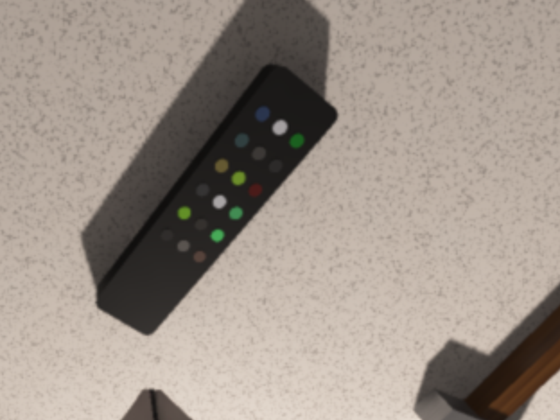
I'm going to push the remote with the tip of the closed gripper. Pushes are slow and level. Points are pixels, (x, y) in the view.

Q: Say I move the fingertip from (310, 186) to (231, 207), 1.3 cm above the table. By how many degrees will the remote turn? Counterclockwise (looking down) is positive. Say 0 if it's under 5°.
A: 10
